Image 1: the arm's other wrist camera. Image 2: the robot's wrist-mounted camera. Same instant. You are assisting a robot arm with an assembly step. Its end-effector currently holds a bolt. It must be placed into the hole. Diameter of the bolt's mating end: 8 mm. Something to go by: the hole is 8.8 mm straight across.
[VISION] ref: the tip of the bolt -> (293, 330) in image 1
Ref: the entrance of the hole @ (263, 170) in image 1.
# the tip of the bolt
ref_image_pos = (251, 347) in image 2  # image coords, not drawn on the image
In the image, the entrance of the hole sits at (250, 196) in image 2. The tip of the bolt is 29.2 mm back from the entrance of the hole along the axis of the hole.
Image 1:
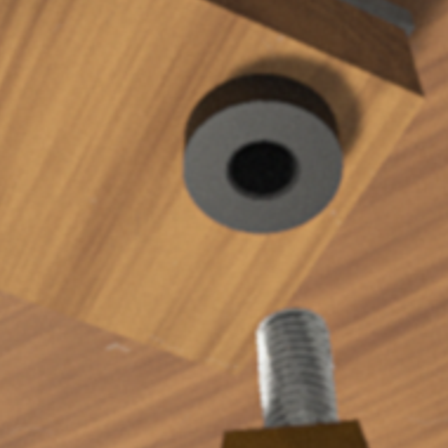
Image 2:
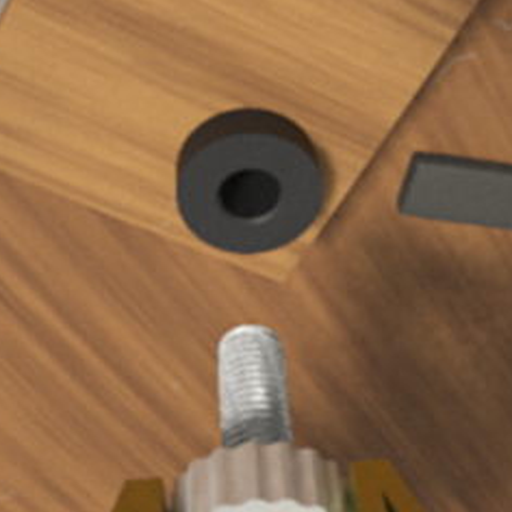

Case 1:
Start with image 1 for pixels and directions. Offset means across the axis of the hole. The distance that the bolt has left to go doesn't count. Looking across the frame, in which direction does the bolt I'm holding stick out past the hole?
To the right.
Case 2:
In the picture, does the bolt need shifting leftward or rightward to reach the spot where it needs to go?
It needs shifting leftward.
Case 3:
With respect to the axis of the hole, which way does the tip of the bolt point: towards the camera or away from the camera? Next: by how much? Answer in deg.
1.3° towards
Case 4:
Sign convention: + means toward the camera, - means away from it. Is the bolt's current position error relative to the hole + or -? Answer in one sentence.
The error is -.
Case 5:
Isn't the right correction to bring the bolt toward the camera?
Yes
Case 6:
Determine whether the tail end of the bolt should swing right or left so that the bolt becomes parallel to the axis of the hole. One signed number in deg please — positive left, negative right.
0.0
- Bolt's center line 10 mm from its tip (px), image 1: (298, 395)
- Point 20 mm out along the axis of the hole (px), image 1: (268, 268)
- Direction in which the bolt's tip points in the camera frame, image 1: [-0.10, -0.49, 0.87]
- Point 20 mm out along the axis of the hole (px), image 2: (259, 284)
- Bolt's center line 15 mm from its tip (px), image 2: (256, 437)
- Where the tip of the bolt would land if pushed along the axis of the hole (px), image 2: (238, 210)
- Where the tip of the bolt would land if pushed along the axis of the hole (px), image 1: (281, 180)
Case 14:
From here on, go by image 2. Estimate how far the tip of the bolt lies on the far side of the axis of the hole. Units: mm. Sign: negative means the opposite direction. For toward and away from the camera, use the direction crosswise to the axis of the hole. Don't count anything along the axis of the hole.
2.3
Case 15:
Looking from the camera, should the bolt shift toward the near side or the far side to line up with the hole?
Near side
